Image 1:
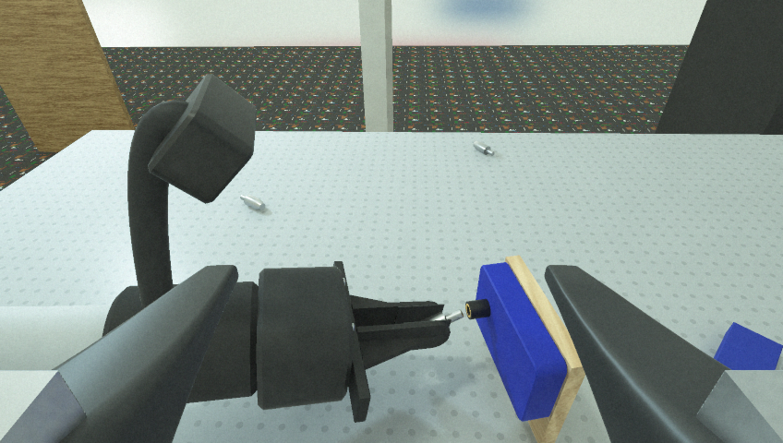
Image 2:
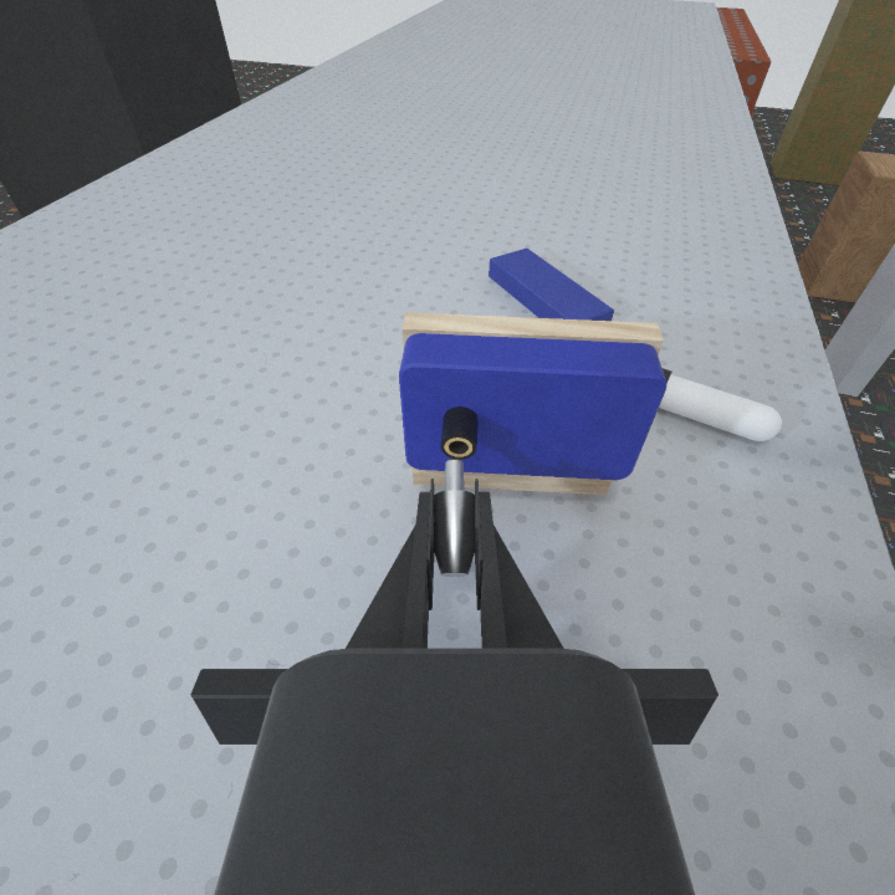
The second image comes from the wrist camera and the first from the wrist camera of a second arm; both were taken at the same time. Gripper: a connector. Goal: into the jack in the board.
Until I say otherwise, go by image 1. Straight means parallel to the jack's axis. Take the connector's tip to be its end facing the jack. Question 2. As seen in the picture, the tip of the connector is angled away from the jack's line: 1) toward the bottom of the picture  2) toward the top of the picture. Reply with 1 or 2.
2
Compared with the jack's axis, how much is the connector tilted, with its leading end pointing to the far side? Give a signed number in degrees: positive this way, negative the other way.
-14
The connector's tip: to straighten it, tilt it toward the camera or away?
Away, by 14°.
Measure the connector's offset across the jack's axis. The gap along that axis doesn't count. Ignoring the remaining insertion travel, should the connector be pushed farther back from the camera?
No.
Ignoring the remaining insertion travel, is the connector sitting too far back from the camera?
Yes.
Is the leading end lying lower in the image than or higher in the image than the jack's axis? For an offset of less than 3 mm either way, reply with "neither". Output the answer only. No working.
neither
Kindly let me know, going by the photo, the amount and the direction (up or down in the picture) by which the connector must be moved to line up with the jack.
Up, 0.9 mm
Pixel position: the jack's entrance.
(468, 310)
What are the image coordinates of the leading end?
(462, 312)
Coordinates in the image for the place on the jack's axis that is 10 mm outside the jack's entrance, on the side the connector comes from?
(452, 312)
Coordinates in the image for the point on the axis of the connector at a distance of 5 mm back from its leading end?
(454, 316)
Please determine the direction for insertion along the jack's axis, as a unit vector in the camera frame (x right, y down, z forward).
[0.99, -0.11, 0.13]
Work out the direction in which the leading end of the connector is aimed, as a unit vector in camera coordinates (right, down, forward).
[0.91, -0.42, -0.04]
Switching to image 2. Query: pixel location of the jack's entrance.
(458, 447)
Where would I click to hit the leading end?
(454, 460)
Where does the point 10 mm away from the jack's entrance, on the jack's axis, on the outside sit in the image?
(456, 473)
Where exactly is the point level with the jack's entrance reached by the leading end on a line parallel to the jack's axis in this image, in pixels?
(455, 452)
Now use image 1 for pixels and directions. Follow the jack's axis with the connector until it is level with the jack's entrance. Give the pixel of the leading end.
(467, 312)
